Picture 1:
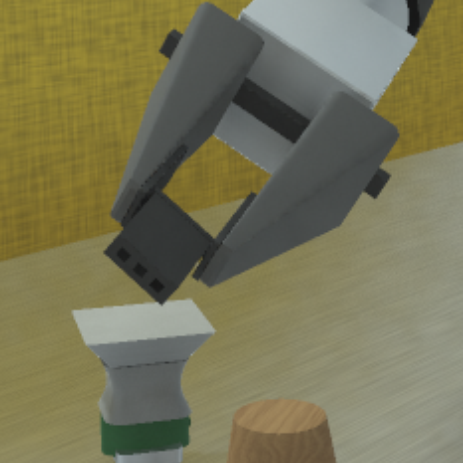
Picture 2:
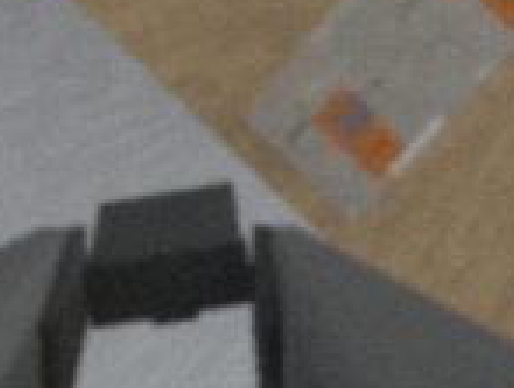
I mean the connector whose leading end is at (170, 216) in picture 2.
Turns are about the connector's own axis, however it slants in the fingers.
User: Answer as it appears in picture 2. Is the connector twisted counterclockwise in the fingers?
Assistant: yes

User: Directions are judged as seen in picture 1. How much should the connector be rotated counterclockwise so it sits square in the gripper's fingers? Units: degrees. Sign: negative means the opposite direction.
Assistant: 9

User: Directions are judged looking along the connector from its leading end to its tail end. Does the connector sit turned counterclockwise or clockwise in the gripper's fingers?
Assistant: clockwise

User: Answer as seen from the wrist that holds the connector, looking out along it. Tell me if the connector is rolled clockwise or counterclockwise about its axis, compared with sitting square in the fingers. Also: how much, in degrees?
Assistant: counterclockwise, 9°
